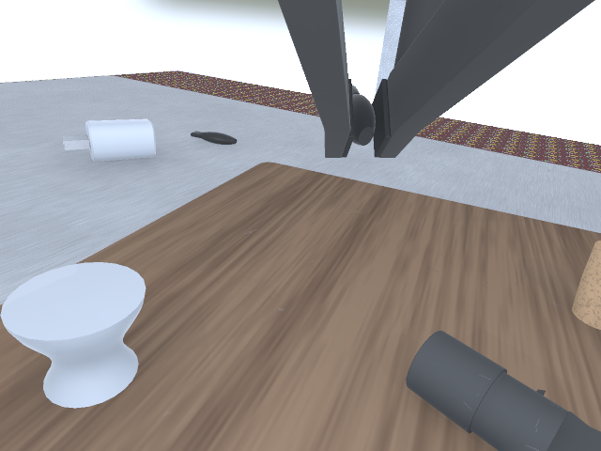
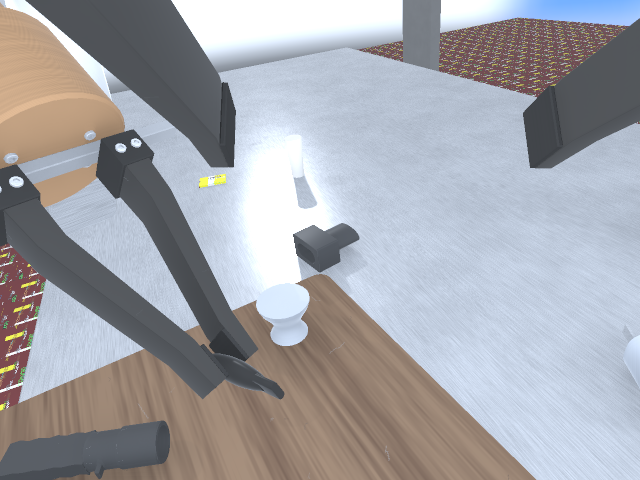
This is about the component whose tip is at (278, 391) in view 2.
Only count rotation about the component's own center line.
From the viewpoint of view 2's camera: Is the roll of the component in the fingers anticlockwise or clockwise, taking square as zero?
Anticlockwise
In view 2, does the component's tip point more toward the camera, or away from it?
Toward
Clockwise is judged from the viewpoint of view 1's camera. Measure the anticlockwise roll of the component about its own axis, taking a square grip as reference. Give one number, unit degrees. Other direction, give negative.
-18.7
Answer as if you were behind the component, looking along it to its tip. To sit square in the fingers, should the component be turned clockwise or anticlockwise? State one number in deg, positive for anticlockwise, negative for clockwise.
18.7
